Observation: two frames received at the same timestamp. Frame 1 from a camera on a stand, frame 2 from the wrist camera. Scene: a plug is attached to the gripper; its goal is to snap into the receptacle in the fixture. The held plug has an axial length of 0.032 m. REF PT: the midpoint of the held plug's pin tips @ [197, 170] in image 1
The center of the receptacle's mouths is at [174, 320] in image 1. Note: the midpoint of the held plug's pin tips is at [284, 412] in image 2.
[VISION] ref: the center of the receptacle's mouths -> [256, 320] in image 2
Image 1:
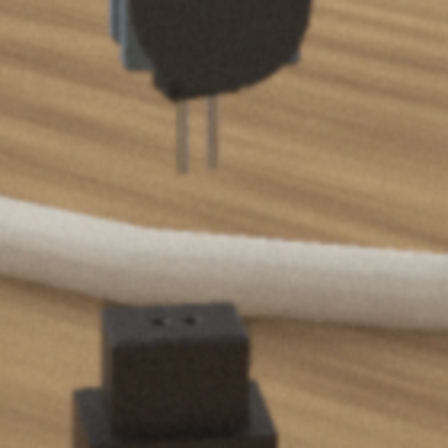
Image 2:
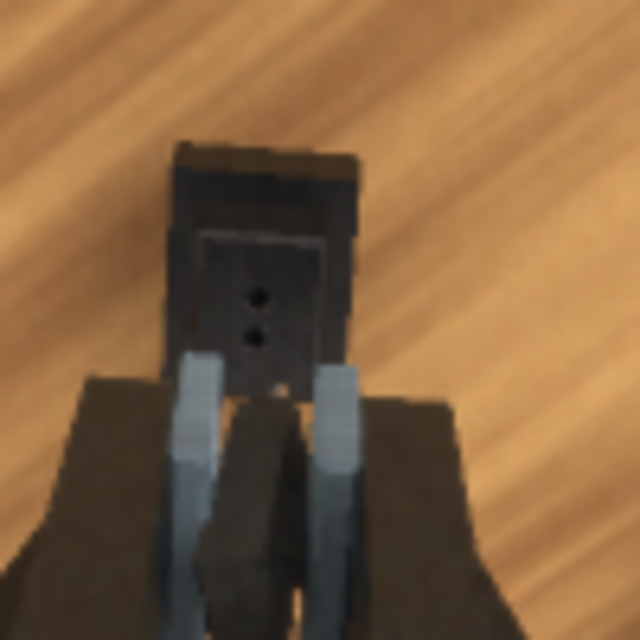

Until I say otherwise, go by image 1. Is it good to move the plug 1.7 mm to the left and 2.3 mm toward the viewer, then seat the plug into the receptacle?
No. Tilt the plug's tail end 3° away from the viewer, pivoting on its tip. Roll it 15° clockwise, as seen from its tail end. Then make that move, and slide it straight in.
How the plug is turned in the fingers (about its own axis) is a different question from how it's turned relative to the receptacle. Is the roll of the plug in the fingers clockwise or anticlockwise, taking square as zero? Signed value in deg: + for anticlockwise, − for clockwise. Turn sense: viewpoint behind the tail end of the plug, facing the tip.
15
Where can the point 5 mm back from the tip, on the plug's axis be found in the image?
[197, 110]
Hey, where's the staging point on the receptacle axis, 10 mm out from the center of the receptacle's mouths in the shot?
[175, 199]
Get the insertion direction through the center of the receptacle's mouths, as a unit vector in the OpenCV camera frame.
[-0.02, 0.97, 0.25]
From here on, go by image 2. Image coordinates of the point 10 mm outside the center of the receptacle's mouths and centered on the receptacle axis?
[253, 369]
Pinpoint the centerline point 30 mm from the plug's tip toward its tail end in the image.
[243, 597]
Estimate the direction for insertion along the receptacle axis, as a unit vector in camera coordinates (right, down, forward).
[-0.02, -0.47, 0.88]
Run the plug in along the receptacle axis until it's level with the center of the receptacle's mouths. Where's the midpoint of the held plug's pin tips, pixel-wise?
[286, 353]
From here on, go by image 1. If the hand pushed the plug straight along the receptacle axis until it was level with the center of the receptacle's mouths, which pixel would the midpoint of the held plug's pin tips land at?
[196, 310]
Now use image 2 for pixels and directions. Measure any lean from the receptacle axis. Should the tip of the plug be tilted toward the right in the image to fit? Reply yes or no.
no
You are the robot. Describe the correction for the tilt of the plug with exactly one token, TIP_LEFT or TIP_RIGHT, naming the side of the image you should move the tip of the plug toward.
TIP_LEFT
